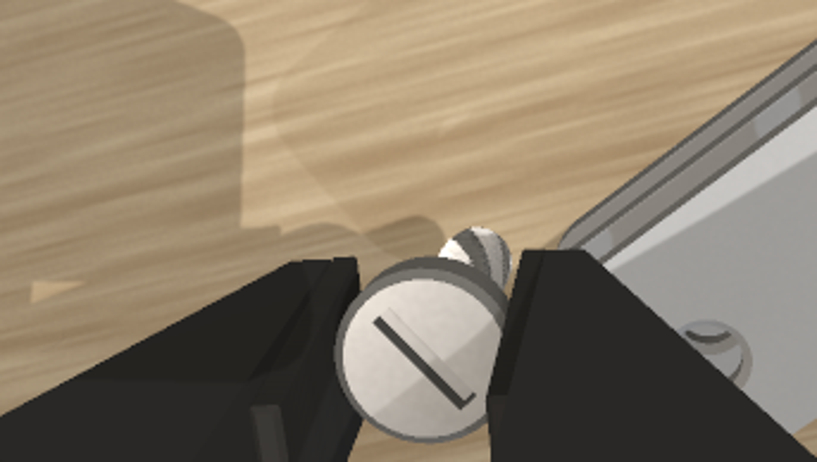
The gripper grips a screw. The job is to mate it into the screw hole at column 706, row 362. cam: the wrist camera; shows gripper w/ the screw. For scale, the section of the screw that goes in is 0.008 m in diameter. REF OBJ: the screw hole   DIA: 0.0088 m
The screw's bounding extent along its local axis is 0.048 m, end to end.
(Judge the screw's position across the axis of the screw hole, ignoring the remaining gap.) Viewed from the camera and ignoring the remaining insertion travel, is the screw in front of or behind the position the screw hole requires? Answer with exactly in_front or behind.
in_front

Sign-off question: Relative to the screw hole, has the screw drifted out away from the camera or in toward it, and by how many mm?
In toward the camera, 9 mm

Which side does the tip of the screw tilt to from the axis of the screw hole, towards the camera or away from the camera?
away

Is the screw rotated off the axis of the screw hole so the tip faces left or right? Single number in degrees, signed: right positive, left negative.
-1

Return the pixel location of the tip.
(477, 260)

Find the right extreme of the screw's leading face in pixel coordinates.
(511, 267)

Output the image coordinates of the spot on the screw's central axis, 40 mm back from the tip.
(436, 337)

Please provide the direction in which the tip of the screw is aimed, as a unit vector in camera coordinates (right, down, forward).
[-0.05, -0.23, 0.97]

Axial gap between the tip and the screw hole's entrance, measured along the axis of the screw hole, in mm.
8 mm

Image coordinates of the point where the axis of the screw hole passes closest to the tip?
(705, 388)

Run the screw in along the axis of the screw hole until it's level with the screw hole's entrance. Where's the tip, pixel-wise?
(487, 239)
